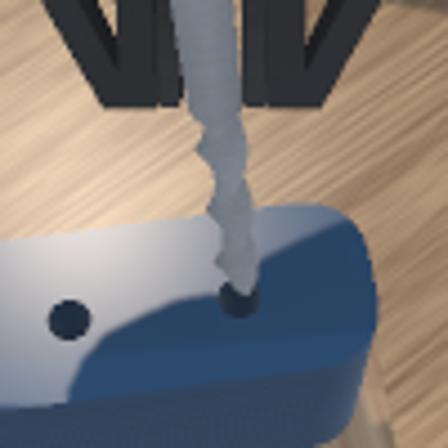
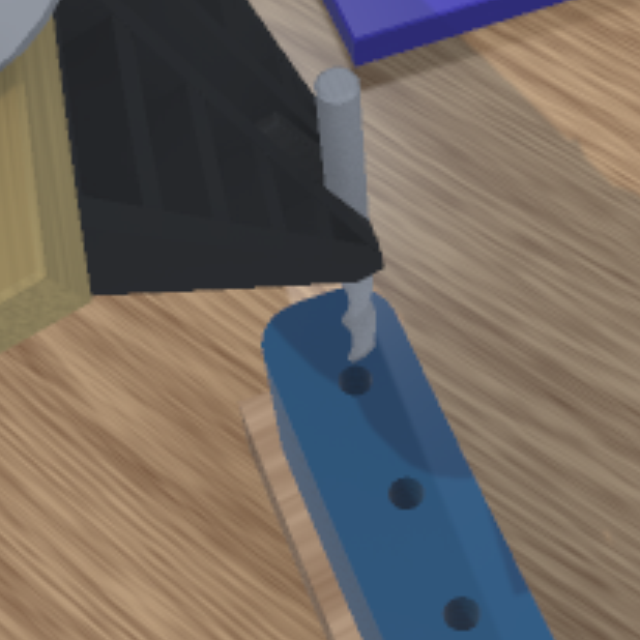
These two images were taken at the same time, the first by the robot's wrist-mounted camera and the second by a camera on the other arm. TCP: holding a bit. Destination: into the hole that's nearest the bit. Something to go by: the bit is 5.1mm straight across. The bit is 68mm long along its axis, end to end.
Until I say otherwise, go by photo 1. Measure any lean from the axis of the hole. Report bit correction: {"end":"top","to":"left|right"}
{"end":"top","to":"right"}
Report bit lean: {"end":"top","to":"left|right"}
{"end":"top","to":"left"}
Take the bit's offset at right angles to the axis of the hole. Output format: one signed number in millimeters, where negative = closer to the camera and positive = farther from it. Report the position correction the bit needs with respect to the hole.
1.4
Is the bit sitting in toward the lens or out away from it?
in
